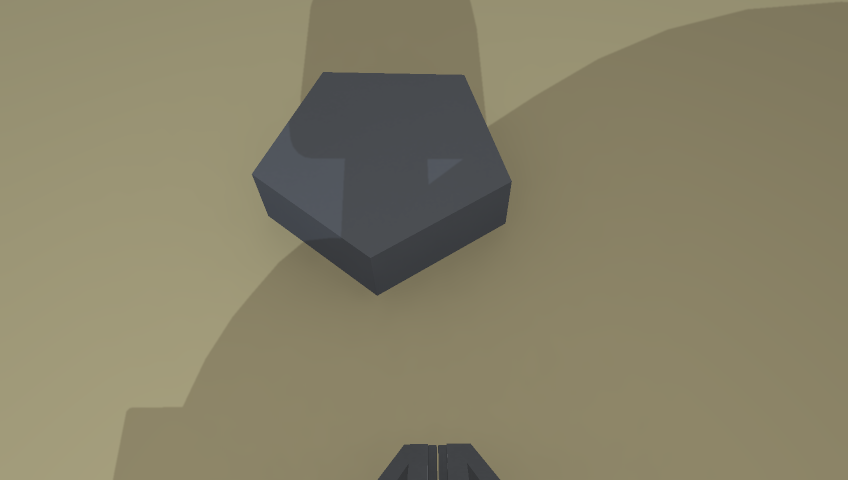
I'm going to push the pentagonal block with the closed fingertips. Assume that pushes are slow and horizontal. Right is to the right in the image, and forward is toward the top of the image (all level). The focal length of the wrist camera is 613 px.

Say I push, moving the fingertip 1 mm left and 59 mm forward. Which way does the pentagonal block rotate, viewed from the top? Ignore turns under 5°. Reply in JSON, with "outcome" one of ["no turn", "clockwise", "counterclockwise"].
{"outcome": "counterclockwise"}

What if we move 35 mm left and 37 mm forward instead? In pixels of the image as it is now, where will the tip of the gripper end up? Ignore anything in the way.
(246, 255)

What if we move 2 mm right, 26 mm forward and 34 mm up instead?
(449, 181)
